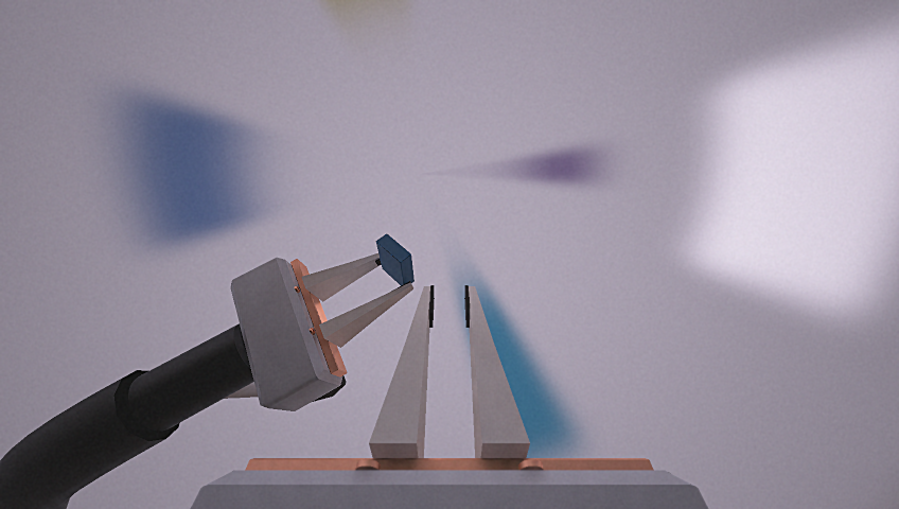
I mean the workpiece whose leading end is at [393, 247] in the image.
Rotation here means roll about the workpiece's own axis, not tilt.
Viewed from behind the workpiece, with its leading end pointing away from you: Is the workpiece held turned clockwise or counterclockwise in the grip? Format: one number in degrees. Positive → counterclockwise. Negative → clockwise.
-17
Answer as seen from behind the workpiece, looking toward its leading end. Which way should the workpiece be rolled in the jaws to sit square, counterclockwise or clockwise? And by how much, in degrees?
Counterclockwise, 17°
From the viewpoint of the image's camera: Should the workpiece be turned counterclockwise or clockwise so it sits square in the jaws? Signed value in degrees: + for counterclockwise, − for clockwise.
-17
